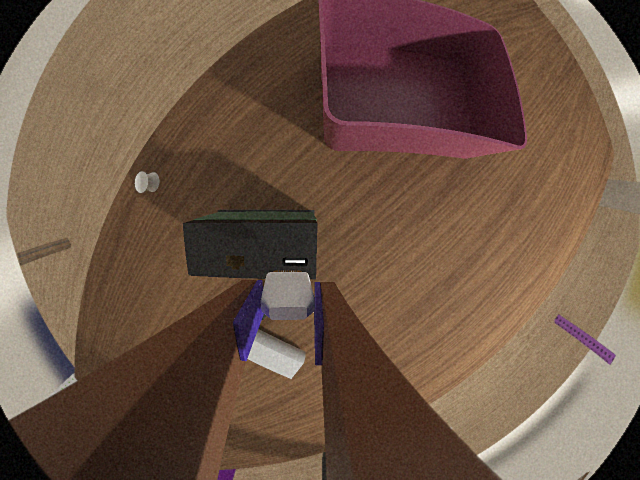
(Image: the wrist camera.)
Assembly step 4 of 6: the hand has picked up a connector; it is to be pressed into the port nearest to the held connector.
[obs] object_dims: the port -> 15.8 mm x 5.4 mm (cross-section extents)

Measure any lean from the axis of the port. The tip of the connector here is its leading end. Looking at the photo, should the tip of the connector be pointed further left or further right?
It should be pointed further right.
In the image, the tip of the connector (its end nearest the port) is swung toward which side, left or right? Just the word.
left
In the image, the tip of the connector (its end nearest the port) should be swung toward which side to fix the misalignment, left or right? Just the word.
right
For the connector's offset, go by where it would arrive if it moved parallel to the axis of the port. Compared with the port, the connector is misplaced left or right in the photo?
Left
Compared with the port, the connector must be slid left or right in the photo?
Right
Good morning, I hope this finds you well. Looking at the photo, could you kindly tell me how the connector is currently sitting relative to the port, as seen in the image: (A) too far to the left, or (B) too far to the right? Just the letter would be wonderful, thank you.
A
